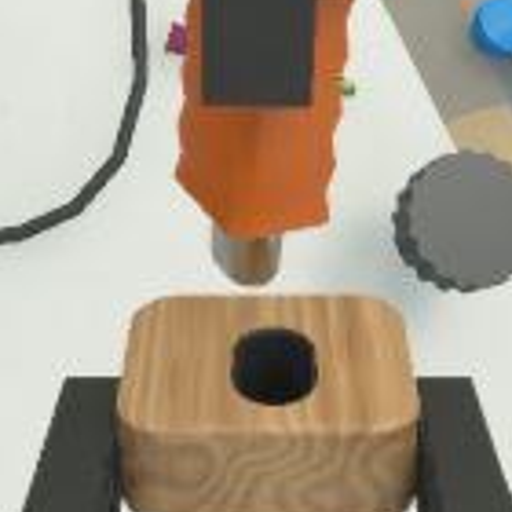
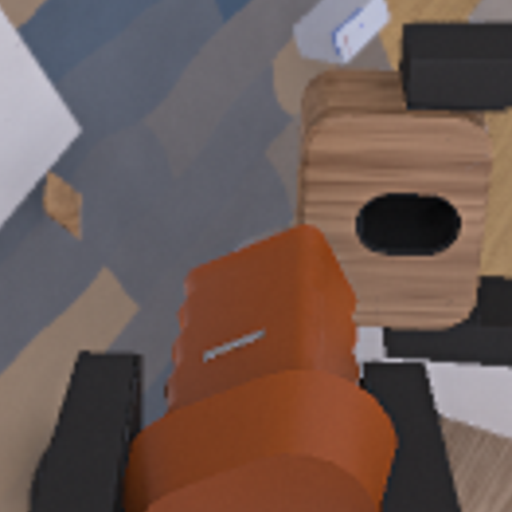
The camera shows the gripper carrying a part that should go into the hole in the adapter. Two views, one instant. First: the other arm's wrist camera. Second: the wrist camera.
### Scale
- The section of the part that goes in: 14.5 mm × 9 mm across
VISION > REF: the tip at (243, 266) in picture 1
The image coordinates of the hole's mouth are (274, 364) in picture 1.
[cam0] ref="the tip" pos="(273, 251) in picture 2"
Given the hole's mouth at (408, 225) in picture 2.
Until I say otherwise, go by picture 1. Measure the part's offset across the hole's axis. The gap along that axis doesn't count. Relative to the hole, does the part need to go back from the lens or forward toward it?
Forward toward the lens, 22.7 mm.

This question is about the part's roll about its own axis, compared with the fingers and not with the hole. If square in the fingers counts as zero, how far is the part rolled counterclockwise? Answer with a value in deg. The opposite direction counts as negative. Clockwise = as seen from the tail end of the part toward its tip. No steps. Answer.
+28

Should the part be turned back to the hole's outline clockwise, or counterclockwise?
clockwise

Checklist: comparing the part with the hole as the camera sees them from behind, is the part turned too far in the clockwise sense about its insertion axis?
No

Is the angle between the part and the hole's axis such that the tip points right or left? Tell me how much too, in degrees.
5 deg left

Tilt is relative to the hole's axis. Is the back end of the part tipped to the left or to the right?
right

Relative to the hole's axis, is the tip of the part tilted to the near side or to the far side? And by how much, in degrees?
2 deg to the near side

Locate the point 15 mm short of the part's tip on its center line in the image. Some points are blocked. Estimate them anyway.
(250, 184)

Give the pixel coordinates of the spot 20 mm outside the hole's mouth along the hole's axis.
(273, 246)

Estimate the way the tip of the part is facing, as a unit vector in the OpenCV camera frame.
[-0.08, 0.93, 0.35]

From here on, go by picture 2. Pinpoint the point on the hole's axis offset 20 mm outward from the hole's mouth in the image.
(419, 300)

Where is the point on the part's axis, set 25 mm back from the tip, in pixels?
(267, 337)

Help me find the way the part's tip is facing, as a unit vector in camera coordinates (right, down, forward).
[0.05, -0.32, 0.95]

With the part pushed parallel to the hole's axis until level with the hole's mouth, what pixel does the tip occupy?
(273, 244)

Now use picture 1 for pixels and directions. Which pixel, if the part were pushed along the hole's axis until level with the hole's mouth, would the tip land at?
(243, 276)
